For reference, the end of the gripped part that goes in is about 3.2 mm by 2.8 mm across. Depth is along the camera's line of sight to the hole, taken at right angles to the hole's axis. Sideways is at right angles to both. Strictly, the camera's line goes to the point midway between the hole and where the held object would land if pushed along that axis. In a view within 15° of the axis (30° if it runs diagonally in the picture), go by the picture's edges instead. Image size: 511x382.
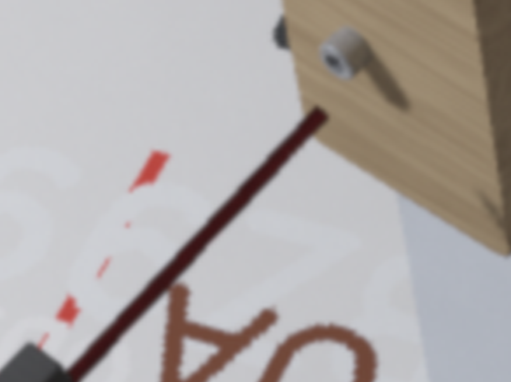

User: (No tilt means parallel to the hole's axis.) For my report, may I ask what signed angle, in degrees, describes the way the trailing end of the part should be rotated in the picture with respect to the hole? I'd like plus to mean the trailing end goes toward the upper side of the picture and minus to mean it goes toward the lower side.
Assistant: +3.4°
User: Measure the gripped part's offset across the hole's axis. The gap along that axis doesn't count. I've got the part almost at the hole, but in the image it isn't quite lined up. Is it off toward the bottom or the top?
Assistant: bottom
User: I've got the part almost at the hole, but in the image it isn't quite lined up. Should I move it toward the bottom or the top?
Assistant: top
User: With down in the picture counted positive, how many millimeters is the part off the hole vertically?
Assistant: 4 mm
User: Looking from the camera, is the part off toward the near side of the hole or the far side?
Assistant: Near side
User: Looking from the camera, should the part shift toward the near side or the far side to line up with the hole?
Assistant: Far side
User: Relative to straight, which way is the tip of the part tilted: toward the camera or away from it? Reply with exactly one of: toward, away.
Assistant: toward
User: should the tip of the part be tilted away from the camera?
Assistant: yes
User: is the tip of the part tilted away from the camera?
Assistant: no
